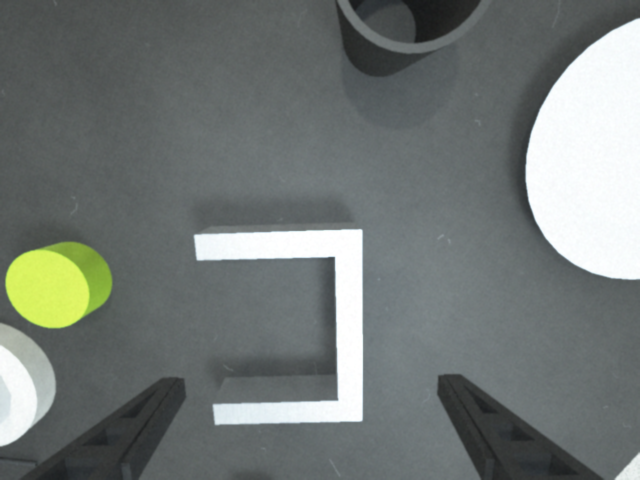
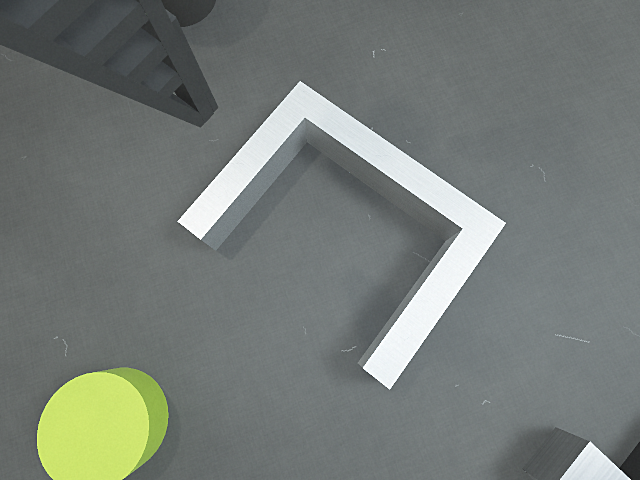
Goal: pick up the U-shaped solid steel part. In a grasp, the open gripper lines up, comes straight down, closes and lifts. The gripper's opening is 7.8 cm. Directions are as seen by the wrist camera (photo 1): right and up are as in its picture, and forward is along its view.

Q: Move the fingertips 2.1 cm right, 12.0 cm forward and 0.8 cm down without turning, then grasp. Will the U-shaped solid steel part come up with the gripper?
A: Yes.

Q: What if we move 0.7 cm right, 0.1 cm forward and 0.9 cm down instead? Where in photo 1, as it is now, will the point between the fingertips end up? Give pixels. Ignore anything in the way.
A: (334, 413)

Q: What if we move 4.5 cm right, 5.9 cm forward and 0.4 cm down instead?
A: (405, 341)
